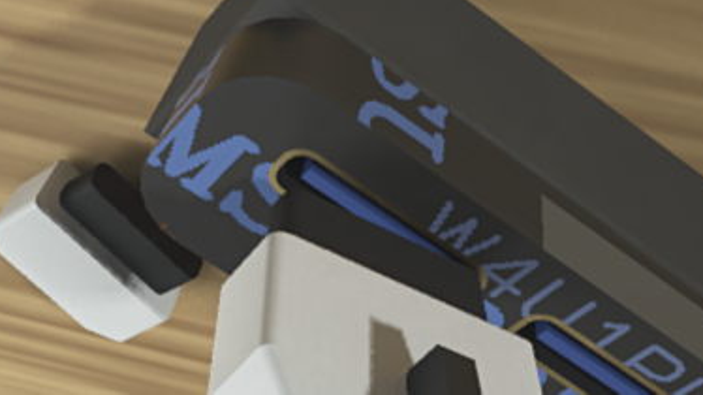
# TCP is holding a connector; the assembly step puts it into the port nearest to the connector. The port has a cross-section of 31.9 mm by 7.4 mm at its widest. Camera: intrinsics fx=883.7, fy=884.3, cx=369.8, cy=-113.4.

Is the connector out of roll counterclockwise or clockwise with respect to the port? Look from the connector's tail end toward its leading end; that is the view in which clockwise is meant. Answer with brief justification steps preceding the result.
Across its leading end, its midline runs from (276, 199) to (471, 288)
Matched to the port, that would run from (278, 196) to (469, 291)
So it's rolled about 2° counterclockwise
Final answer: Counterclockwise
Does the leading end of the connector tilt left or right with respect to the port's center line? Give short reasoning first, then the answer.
Leading end at (377, 245)
10 mm back along its center line: (381, 314)
If it were straight, that would be at (366, 311)
The difference has a component of 15.2 px right
At about 8.32 px/mm, that's 15.2 / 8.32 = 1.8 mm
Its tail end leans asin(1.8 / 10) = 10° that way, so its leading end points left
Final answer: Left
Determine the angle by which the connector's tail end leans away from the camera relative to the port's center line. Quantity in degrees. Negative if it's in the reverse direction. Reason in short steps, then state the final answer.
Leading end at (377, 245)
10 mm back along its center line: (381, 314)
If it were straight, that would be at (366, 311)
The difference has a component of 0.8 px farther from the camera
At about 5.64 px/mm, that's 0.8 / 5.64 = 0.1 mm
Its tail end leans asin(0.1 / 10) = 1° that way, so its leading end points closer to the camera
Final answer: 1
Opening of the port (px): (379, 228)
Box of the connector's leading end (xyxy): [269, 188, 480, 298]
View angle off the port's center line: 47°
